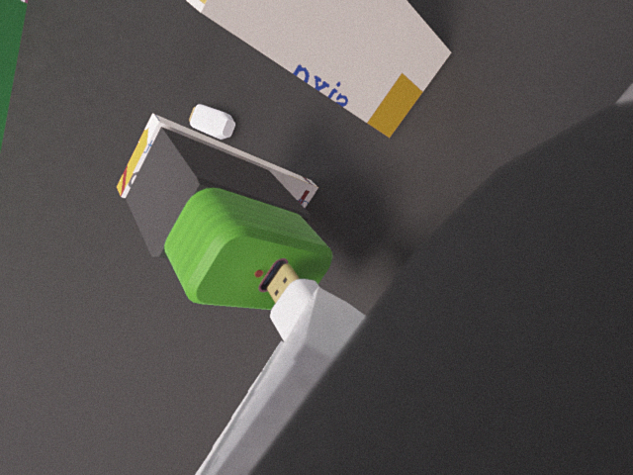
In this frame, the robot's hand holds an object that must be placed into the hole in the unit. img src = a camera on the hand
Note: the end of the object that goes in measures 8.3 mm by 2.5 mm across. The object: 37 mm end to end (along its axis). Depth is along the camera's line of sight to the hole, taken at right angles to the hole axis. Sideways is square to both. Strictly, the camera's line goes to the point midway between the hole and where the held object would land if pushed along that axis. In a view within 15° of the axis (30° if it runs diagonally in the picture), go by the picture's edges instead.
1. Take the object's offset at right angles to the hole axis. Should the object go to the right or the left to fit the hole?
It should go to the left.
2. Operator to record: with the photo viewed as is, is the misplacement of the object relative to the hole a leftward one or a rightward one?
Rightward
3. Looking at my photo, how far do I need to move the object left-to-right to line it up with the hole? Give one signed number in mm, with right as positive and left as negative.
-1 mm
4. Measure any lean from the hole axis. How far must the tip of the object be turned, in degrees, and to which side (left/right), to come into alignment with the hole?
2 degrees, left
